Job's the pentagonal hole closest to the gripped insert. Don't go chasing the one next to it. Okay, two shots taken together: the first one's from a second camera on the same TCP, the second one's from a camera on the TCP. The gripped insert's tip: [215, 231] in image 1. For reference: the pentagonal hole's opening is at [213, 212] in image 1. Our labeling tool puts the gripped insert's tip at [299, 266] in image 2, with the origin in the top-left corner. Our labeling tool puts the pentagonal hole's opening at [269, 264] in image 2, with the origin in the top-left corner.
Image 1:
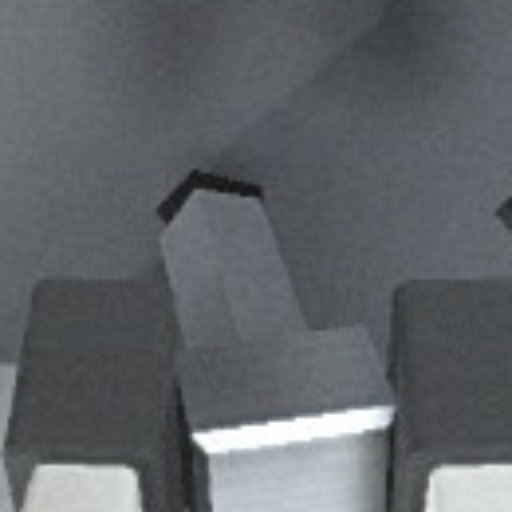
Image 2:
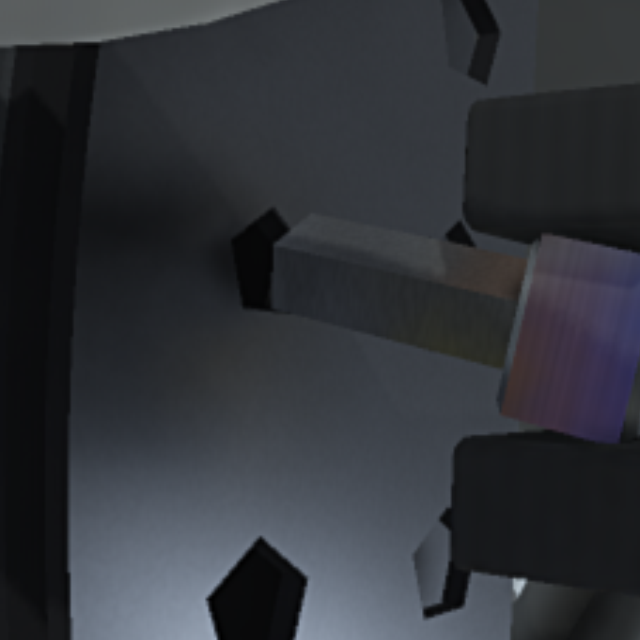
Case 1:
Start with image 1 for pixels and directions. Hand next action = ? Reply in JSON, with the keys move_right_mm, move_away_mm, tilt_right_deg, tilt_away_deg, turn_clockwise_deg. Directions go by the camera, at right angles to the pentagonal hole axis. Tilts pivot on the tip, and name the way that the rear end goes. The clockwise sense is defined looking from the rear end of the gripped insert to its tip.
{"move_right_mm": -0.3, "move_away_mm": 0.7, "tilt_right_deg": -11, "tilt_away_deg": 10, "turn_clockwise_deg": 0}
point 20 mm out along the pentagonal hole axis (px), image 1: [204, 368]
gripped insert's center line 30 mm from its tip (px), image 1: [280, 442]
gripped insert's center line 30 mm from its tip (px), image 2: [593, 337]
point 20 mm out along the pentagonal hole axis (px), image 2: [438, 258]
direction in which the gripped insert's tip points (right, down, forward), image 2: [-0.92, -0.24, 0.31]
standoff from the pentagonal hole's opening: 3 mm
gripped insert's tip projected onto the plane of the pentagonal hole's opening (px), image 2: [274, 267]
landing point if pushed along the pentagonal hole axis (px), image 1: [216, 207]
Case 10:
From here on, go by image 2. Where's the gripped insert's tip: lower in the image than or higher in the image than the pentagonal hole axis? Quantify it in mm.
0 mm
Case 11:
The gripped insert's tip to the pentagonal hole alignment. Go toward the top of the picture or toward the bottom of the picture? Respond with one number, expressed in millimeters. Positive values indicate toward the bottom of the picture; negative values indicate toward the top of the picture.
0
